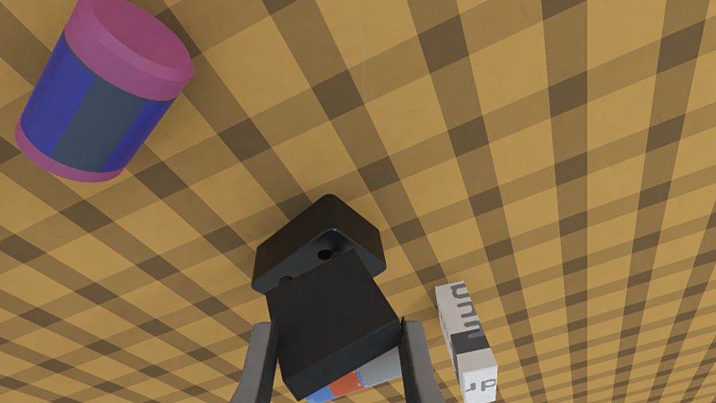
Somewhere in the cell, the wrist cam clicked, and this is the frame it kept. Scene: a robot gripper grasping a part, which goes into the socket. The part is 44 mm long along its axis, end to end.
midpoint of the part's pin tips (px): (310, 268)
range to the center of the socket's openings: 14.2 cm
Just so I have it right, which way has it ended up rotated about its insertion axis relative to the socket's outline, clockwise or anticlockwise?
Clockwise
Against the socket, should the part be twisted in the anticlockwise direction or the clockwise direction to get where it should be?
anticlockwise
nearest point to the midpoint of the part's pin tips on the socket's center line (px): (305, 276)
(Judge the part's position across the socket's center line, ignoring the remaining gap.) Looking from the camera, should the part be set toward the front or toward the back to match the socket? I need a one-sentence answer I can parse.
It should be set toward the back.
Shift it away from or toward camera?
Away
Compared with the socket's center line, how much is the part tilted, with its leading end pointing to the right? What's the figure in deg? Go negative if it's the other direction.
-13
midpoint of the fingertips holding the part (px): (339, 331)
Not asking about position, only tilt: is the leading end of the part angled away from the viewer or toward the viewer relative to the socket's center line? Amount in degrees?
away, 16°
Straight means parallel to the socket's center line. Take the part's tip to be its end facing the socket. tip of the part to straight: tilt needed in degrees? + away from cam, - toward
-16°
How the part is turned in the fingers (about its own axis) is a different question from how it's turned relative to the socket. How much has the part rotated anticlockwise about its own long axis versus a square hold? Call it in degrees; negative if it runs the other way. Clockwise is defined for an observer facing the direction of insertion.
20
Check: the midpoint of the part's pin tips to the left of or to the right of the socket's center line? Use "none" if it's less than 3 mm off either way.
none
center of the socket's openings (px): (305, 268)
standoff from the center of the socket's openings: 4.0 mm
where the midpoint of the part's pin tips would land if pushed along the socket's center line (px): (310, 260)
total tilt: 20°
